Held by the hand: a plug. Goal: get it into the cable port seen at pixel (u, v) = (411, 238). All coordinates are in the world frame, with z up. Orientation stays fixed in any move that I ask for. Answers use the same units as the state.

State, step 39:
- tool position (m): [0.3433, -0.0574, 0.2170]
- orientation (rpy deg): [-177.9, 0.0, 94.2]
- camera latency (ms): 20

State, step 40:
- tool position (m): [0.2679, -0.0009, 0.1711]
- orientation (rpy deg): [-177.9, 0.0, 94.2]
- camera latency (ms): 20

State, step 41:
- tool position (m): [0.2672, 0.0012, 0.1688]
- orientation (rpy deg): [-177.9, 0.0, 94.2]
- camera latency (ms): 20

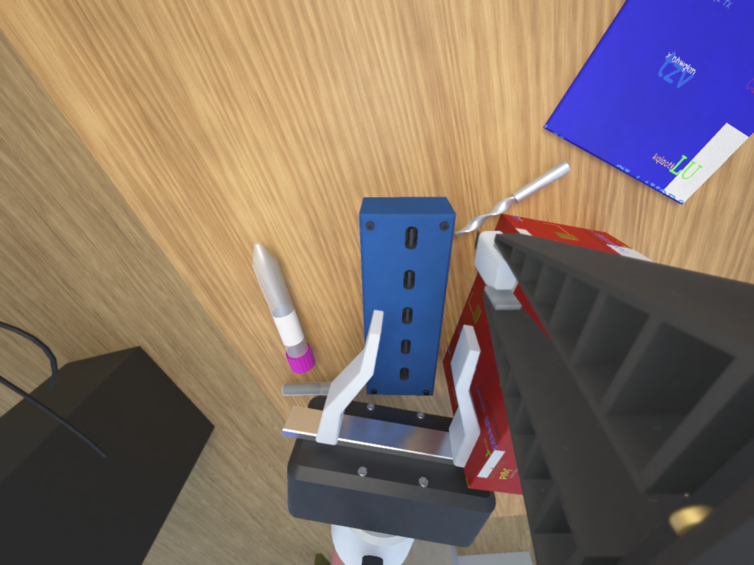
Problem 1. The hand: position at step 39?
[0.3433, -0.0574, 0.2170]

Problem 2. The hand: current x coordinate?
0.2672
